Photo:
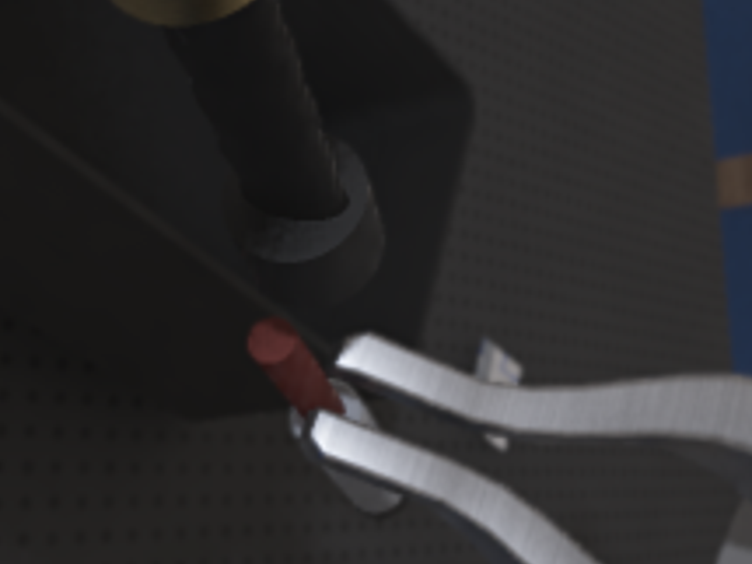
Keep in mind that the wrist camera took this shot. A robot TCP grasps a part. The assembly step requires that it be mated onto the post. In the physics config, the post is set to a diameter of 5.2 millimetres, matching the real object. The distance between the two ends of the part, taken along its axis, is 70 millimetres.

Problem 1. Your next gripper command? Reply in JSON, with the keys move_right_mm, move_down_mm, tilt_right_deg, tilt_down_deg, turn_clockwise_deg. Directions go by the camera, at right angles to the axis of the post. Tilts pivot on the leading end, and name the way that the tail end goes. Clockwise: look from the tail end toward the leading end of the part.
{"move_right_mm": -6.6, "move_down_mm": 6.3, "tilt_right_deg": -2, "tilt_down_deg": 2, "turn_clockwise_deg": 0}
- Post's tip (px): [271, 340]
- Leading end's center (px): [316, 246]
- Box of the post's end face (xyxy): [248, 317, 295, 363]
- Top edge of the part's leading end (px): [323, 184]
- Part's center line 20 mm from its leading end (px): [280, 159]
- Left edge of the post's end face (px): [248, 340]
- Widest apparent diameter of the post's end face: 49 px
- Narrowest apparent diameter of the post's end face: 44 px
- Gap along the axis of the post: 11.6 mm
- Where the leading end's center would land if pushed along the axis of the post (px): [337, 284]
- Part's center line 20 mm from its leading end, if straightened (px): [273, 166]
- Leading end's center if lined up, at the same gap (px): [246, 305]
